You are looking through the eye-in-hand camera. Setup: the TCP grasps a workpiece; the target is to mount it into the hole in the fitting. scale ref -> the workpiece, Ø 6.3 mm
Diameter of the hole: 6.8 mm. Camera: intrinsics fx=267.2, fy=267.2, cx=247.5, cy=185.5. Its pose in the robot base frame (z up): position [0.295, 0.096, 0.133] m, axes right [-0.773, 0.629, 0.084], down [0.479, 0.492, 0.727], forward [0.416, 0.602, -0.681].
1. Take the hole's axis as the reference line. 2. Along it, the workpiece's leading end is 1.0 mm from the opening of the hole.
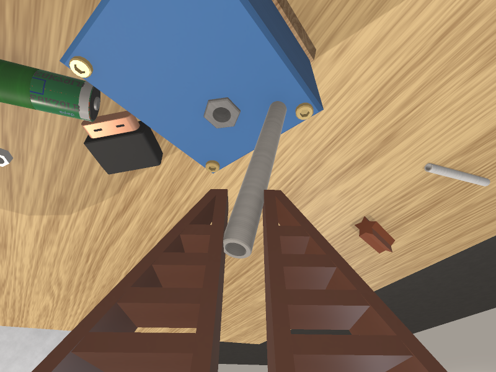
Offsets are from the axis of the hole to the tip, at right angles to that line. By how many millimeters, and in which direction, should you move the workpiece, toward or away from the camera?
3.3 mm away from the camera
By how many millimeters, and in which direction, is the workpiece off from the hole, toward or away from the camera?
3.3 mm toward the camera
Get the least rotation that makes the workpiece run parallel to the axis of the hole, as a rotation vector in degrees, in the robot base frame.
[-14, -4, 2]
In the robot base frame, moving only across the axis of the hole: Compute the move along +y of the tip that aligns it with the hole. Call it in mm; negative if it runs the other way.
-10.4
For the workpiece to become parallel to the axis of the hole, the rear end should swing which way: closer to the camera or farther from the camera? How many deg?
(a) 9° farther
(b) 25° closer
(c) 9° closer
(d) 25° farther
a
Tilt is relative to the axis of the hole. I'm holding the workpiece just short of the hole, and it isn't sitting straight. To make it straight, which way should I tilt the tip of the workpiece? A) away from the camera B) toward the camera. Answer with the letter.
B
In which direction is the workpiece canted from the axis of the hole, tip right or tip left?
right
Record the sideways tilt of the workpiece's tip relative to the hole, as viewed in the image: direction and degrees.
Right, 12°
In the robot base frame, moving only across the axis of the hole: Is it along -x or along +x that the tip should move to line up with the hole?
+x
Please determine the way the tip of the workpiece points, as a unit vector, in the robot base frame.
[-0.18, 0.25, -0.95]
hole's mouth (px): (221, 115)
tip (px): (277, 109)
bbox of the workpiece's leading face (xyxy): [269, 101, 286, 117]
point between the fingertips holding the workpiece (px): (245, 198)
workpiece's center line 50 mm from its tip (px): (247, 208)
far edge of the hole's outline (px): (222, 122)
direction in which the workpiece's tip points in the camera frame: [0.22, -0.66, 0.72]
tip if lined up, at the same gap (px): (221, 116)
